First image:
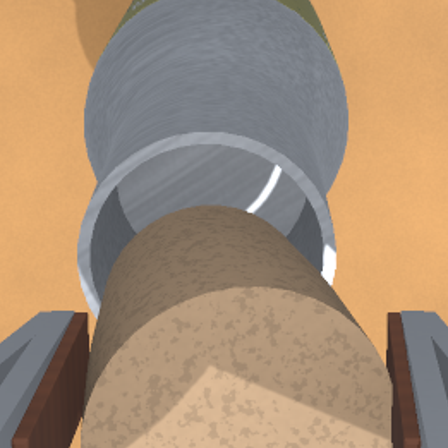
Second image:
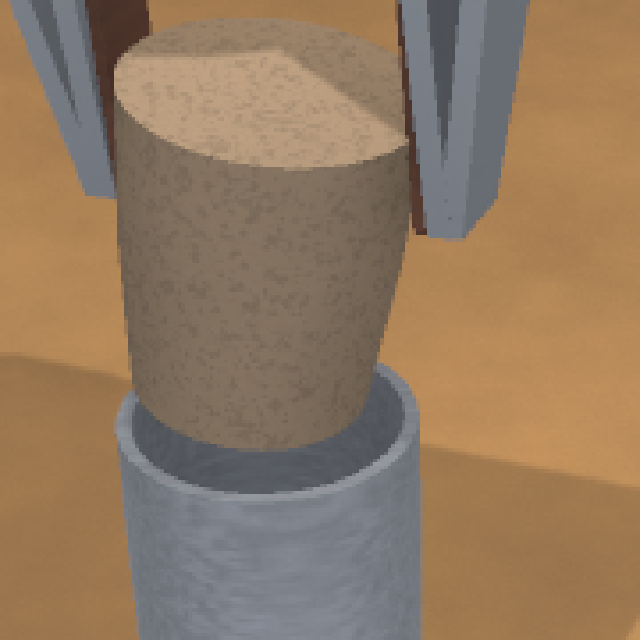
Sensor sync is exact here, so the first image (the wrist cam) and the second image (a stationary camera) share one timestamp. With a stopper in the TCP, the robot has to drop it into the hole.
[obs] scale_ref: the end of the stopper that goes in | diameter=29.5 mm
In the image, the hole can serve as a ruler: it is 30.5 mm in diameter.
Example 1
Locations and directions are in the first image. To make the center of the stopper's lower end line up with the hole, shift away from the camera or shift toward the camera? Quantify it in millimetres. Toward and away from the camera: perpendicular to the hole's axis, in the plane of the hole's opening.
Toward, 3.6 mm

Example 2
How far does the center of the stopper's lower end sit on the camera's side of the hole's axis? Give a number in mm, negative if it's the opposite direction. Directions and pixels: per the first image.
-3.6

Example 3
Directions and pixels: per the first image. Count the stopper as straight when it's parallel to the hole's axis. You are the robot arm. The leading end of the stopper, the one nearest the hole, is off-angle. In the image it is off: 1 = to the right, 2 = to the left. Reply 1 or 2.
2

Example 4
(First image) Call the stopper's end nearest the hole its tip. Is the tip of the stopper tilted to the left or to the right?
The tip is tilted to the left.
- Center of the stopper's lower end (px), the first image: (206, 302)
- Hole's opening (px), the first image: (207, 256)
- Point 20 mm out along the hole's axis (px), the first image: (203, 319)
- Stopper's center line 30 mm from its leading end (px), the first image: (237, 416)
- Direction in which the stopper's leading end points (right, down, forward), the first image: [-0.20, -0.18, 0.96]
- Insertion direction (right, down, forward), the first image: [-0.07, -0.19, 0.98]
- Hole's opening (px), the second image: (267, 416)
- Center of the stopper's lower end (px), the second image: (250, 380)
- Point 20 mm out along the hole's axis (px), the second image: (258, 255)
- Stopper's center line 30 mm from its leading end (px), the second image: (270, 129)
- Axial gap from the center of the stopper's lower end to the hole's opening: 6.7 mm
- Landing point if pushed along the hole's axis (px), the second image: (253, 432)
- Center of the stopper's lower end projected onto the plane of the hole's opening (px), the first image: (208, 282)
